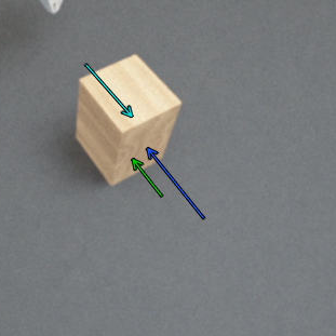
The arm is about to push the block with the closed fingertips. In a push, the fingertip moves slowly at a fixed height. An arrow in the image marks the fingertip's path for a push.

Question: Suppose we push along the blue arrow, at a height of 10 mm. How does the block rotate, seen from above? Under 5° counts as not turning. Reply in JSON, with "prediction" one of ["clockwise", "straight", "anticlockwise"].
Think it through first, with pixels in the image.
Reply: The push goes from [203, 217] to [147, 149].
In the image, it goes mostly up.
The center of mass is at [123, 121]. Projected to the push's height, it's at [119, 139].
The push's line passes right of the center of mass.
Pushing up, right of the center of mass, turns it counterclockwise.
Answer: {"prediction": "anticlockwise"}
